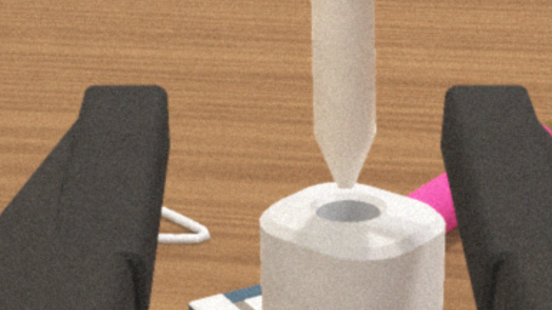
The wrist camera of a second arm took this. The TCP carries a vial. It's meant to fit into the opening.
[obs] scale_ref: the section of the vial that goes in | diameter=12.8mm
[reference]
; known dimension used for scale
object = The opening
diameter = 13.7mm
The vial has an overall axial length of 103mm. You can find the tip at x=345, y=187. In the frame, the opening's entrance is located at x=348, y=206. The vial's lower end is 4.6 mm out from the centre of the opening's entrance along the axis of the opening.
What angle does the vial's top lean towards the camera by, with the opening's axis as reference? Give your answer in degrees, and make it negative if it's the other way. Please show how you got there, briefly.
Tip at x=345, y=187
30 mm back along its center line: x=343, y=44
If it were straight, that would be at x=345, y=49
The difference has a component of 5.9 px further from the camera
At about 1.31 px/mm, that's 5.9 / 1.31 = 4.5 mm
Its top leans asin(4.5 / 30) = 9° that way, so its tip points nearer to the camera
So: -9
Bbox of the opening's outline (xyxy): [315, 194, 381, 219]
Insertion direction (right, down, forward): [0.02, 0.94, 0.34]
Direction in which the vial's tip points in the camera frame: [0.03, 0.98, 0.19]
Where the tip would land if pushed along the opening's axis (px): x=345, y=208
